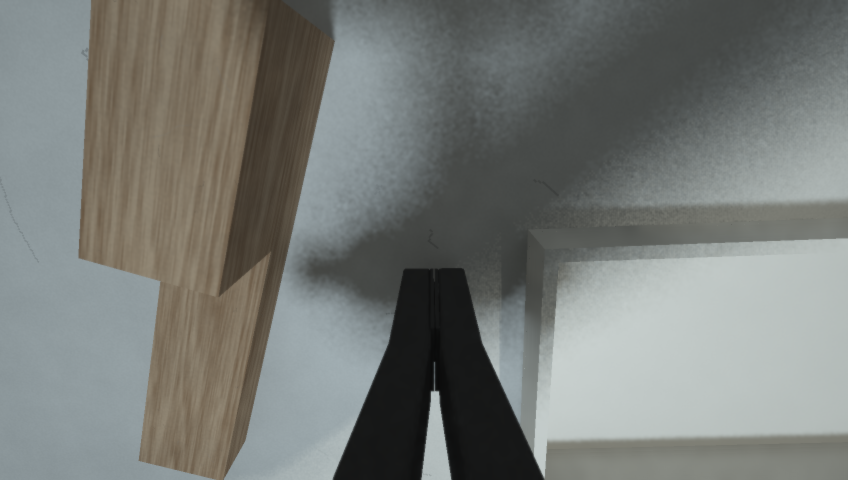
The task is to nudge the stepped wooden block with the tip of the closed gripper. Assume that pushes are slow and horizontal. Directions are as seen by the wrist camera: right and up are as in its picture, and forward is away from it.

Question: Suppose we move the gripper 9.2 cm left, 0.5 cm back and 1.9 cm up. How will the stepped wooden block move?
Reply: It slides, and turns clockwise by about 45° (seen from above).
